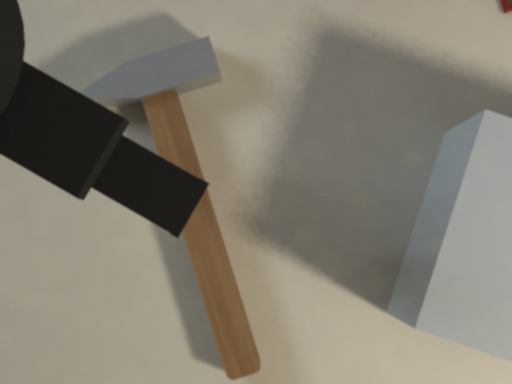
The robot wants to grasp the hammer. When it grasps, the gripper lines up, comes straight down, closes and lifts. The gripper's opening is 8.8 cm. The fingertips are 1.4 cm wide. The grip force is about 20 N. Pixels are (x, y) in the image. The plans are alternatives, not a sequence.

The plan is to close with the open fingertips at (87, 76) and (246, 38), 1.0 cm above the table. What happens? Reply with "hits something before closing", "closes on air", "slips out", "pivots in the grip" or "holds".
slips out

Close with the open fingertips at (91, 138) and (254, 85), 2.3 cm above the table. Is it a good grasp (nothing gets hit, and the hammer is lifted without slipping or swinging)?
No

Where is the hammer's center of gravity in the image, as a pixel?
(163, 94)

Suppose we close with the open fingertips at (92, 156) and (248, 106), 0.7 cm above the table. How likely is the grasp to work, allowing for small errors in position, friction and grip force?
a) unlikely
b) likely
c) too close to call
b

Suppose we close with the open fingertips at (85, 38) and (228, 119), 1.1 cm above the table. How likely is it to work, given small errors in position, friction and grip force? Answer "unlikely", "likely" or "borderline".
likely
